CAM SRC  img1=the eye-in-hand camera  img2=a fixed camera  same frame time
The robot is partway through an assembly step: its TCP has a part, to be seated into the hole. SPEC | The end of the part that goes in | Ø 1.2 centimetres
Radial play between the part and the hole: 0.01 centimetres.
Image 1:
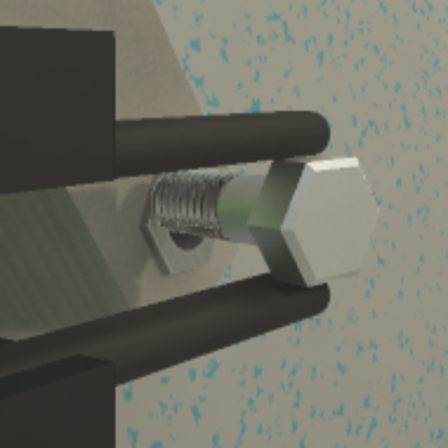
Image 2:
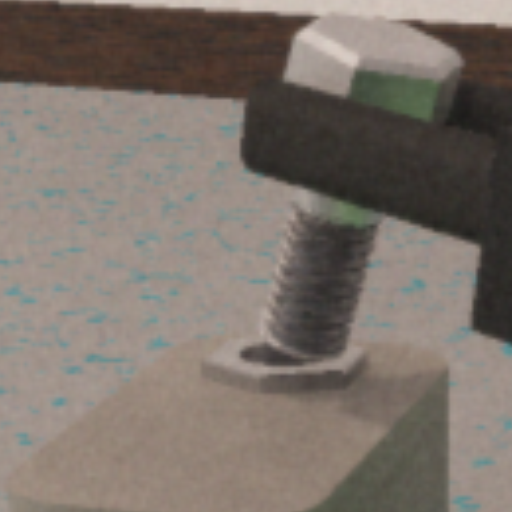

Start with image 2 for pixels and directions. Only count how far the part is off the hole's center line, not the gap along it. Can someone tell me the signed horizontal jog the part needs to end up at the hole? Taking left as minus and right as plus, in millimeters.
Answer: -2.1 mm
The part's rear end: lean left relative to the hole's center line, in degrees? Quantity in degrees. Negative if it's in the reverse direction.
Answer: -14
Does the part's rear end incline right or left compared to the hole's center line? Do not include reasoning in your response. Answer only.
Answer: Right
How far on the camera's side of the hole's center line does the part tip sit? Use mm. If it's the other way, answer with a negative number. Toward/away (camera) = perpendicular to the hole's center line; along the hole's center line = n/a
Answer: 8.8
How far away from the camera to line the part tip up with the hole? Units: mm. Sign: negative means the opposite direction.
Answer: 8.8
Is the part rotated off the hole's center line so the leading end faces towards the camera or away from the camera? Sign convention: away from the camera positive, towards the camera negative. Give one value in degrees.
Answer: 8
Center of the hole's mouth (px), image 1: (188, 218)
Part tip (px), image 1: (176, 198)
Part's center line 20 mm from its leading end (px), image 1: (248, 208)
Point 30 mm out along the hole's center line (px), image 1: (323, 213)
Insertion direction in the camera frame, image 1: [-0.89, 0.09, 0.45]
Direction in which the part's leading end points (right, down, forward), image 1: [-0.74, 0.00, 0.67]
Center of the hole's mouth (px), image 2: (285, 353)
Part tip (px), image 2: (301, 341)
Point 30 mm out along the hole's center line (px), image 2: (283, 129)
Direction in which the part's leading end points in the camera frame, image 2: [-0.17, 0.90, 0.40]
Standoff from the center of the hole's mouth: 4.1 mm
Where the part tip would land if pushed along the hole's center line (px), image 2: (302, 372)
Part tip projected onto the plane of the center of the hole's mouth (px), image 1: (159, 199)
